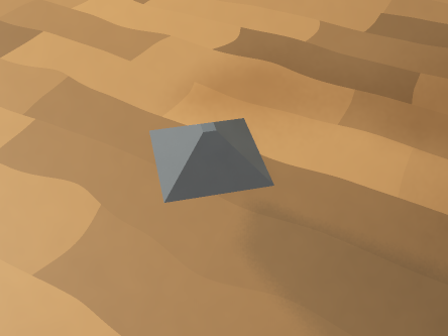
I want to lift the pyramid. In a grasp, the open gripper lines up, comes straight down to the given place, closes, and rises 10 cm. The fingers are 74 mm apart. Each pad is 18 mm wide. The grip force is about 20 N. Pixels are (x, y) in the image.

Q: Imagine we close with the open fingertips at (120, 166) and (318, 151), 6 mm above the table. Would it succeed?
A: No
